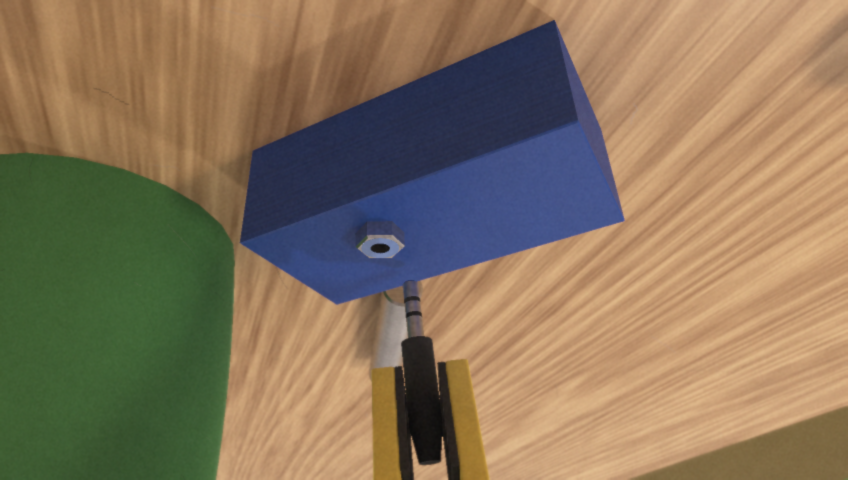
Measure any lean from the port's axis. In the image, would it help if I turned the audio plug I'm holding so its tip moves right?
Yes
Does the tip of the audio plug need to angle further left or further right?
Further right
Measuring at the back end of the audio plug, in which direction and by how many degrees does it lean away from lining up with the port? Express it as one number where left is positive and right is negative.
-4°
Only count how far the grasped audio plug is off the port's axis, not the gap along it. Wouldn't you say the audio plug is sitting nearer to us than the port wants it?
No
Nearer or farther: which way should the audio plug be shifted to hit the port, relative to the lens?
Nearer
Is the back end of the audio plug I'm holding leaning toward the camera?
No.
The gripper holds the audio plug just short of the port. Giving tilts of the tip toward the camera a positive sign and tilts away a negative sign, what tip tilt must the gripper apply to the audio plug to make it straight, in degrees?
-2°
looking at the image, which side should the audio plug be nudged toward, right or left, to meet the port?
left
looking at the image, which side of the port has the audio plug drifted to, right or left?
right
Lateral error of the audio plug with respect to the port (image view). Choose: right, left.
Right
